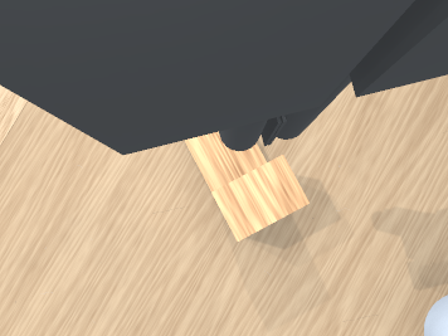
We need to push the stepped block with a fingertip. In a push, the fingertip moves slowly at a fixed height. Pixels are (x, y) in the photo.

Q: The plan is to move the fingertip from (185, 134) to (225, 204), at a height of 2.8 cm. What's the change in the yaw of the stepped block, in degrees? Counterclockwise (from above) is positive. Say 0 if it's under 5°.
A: 13

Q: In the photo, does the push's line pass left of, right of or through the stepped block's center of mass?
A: Left of it

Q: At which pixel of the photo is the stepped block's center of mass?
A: (247, 188)
